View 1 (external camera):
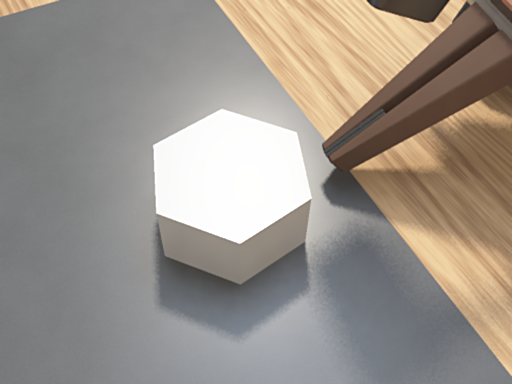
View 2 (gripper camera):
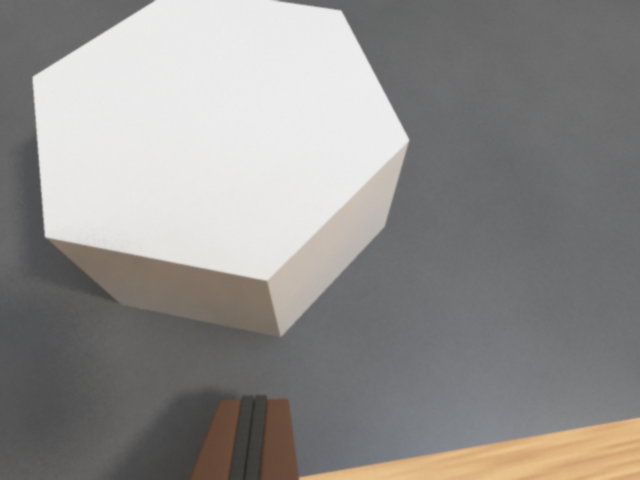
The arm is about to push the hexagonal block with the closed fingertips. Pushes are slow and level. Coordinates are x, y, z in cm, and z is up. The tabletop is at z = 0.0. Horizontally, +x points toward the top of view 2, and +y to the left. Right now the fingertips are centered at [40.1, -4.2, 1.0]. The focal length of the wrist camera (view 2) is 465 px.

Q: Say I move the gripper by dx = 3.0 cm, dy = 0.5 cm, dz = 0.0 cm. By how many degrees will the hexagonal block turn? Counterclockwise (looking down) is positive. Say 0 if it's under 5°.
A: 0
